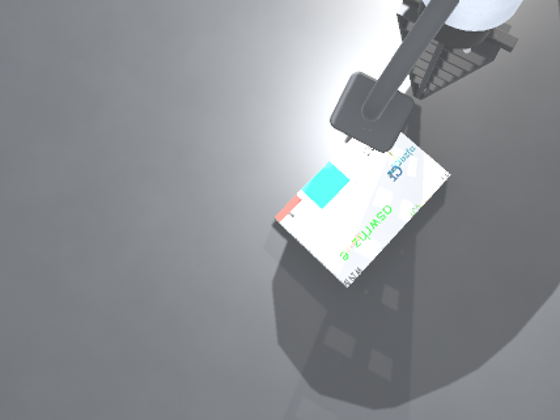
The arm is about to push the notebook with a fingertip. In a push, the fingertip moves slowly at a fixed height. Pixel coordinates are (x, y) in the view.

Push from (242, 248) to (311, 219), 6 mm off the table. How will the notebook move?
It slides along with almost no turn.

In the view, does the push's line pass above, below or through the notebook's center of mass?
Through it

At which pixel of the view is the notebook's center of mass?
(362, 197)

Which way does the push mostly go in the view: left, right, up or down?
right
